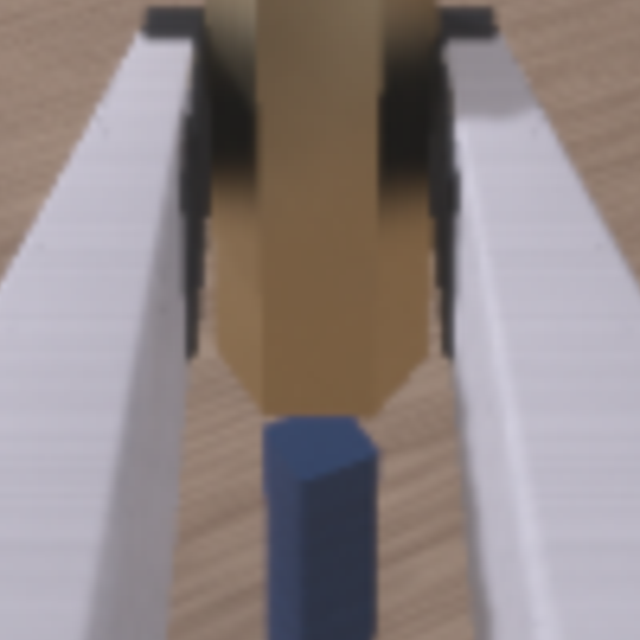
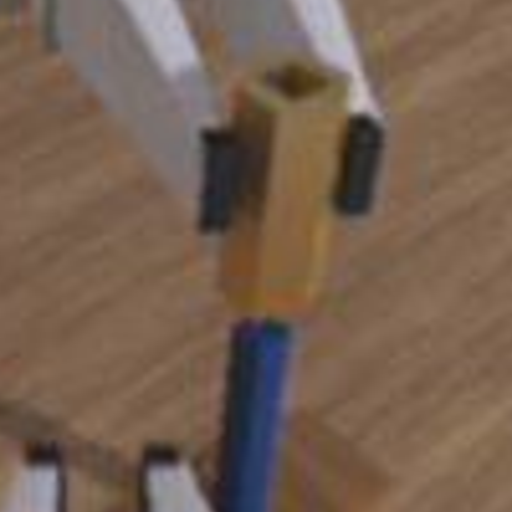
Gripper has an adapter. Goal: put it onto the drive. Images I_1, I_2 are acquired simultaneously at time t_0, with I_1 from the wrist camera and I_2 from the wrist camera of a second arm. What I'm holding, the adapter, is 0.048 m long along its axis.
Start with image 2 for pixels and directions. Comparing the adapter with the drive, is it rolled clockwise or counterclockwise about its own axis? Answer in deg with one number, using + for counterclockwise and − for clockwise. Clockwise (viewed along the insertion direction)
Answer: 0
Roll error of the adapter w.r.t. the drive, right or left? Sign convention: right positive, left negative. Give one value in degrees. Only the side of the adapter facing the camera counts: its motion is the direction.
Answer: 0
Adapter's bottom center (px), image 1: [322, 355]
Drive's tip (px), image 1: [321, 439]
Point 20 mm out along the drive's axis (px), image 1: [321, 284]
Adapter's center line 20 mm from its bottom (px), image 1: [322, 193]
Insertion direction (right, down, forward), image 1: [0.00, 0.91, 0.42]
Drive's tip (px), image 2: [261, 327]
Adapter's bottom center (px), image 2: [266, 287]
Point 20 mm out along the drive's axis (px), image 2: [271, 254]
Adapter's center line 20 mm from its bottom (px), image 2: [277, 209]
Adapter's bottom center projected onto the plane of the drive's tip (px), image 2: [261, 327]
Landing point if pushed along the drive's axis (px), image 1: [321, 439]
